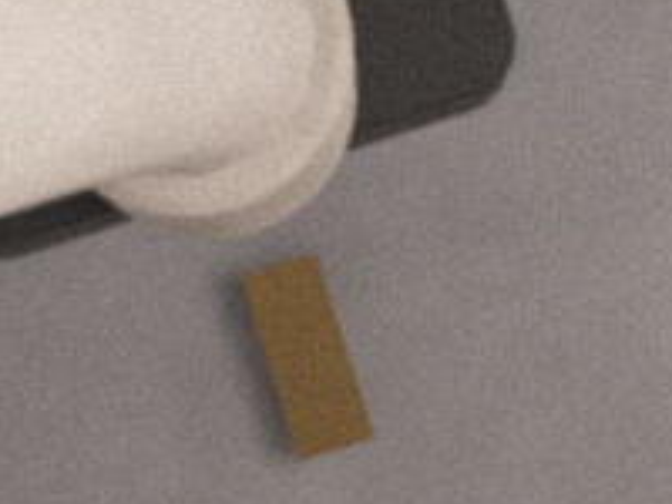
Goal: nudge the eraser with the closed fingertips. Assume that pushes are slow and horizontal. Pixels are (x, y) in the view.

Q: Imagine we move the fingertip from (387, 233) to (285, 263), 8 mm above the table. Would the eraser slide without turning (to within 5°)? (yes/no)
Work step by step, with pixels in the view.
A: In the view, it goes mostly left.
The center of mass is at (308, 357).
The push's line passes above the center of mass.
Pushing left, above the center of mass, turns it counterclockwise.
Answer: no
